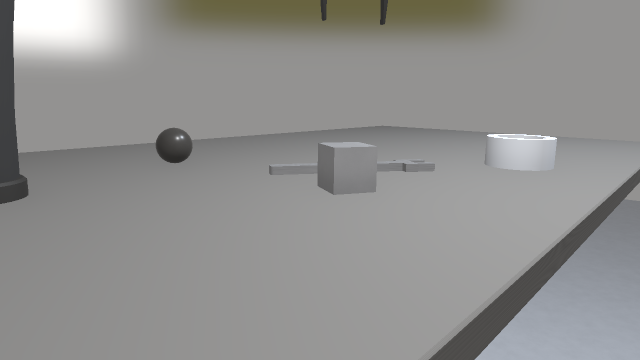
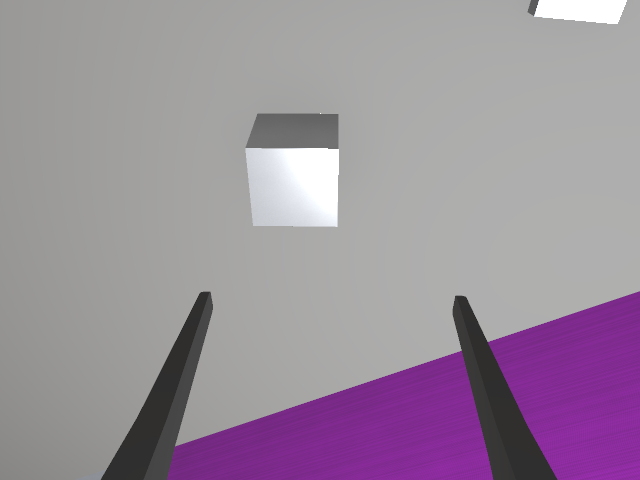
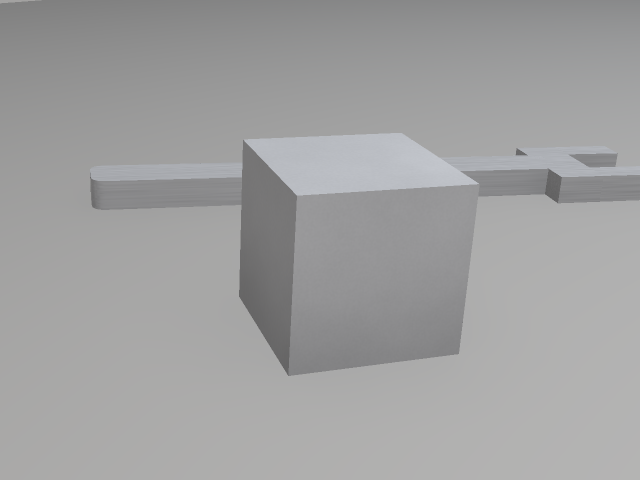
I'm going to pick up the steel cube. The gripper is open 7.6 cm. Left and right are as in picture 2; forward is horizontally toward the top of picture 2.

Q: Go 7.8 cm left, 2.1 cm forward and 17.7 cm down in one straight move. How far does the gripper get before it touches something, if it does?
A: All the way
